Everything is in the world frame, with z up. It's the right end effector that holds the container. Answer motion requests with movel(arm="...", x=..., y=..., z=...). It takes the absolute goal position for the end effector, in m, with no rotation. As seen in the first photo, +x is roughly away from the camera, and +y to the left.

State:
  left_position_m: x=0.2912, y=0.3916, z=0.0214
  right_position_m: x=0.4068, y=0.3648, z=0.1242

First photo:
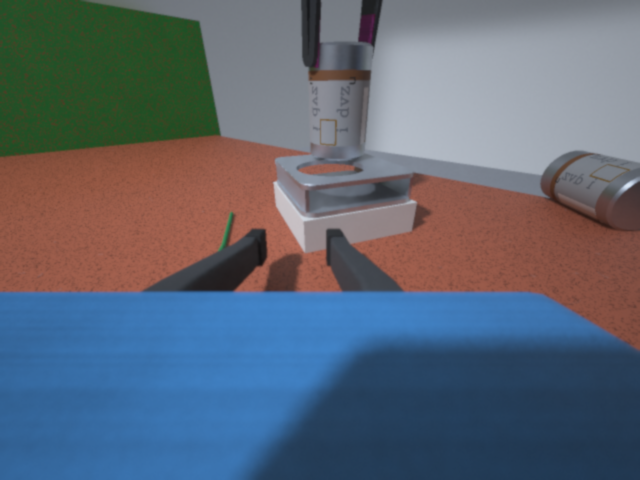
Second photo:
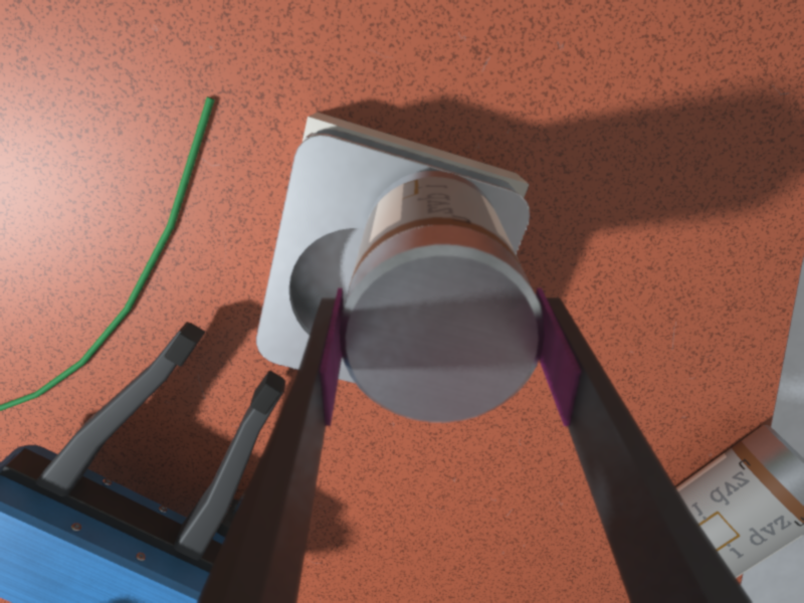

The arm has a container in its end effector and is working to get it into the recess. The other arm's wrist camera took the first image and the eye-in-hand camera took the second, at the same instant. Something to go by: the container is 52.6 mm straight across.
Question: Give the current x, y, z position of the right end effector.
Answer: x=0.4068, y=0.3648, z=0.1242
